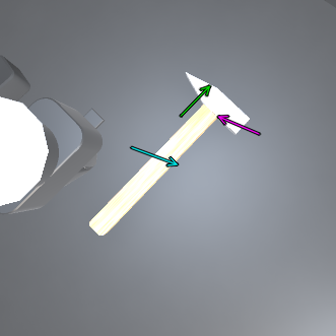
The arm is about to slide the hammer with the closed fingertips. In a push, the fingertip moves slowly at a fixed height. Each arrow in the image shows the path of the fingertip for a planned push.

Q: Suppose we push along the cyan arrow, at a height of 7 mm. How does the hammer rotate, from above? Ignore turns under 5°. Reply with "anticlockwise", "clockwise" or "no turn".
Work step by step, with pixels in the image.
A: The push goes from (131, 147) to (176, 164).
In the image, it goes mostly right.
The center of mass is at (211, 113).
The push's line passes below the center of mass.
Pushing right, below the center of mass, turns it counterclockwise.
Answer: anticlockwise
